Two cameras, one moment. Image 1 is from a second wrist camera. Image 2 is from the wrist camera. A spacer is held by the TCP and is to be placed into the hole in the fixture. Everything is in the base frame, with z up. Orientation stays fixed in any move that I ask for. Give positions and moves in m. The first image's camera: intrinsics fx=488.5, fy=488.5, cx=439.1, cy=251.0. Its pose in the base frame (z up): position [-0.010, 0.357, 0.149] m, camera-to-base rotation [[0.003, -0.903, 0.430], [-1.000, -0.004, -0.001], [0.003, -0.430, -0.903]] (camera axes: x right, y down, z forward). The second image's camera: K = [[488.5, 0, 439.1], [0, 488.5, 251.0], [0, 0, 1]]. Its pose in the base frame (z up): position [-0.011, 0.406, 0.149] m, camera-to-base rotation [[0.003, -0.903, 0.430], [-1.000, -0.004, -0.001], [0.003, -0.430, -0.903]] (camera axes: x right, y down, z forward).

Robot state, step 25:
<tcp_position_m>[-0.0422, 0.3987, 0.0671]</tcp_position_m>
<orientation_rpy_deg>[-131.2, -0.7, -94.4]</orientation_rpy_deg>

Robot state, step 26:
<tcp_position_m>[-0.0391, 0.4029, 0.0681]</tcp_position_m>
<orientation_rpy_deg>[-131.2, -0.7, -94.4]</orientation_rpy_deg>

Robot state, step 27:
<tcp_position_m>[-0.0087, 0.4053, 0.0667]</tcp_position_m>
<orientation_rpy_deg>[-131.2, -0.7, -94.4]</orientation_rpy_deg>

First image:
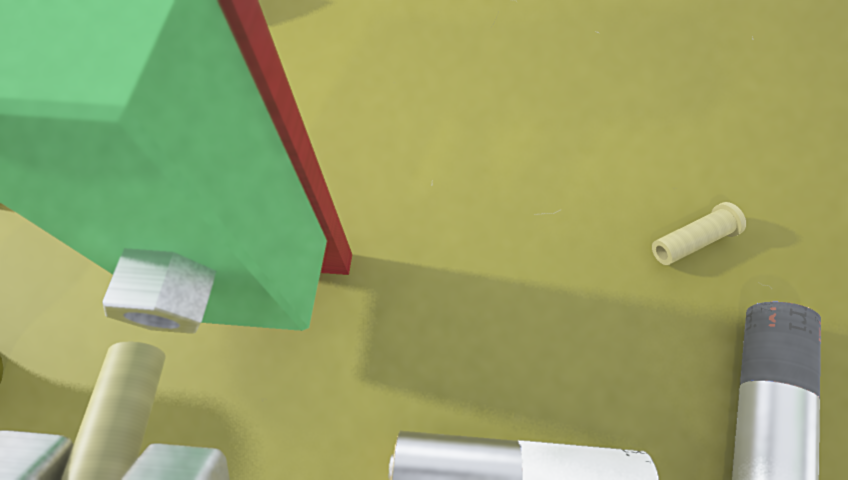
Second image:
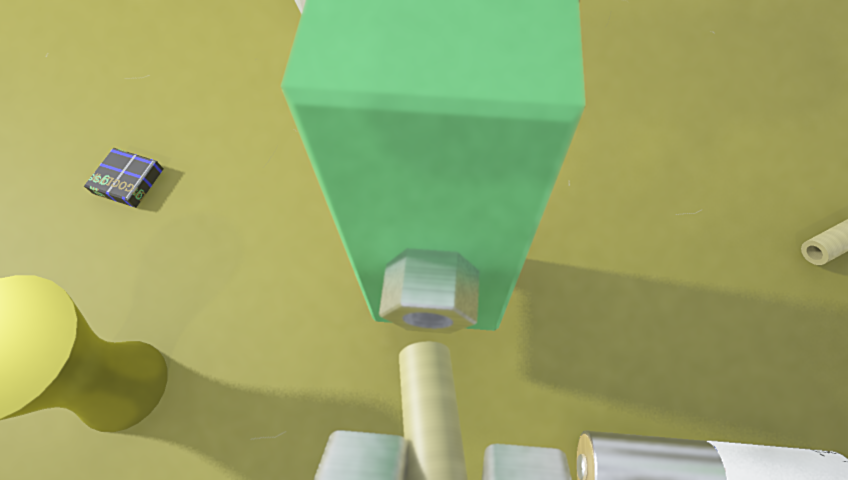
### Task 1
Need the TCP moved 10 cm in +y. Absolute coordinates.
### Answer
[-0.0087, 0.5053, 0.0667]

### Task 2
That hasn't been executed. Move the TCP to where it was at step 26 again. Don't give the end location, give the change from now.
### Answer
[-0.0304, -0.0024, 0.0014]
